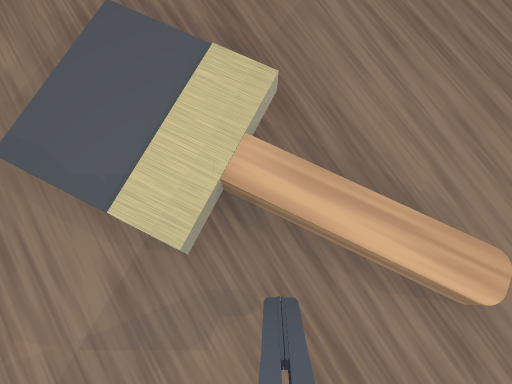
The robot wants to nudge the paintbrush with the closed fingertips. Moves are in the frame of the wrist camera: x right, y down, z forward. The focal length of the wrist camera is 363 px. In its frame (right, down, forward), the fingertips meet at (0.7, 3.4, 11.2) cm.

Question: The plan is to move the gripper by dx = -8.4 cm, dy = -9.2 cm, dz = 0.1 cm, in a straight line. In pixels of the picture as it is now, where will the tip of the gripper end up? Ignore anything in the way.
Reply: (8, 5)

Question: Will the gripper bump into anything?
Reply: Yes.
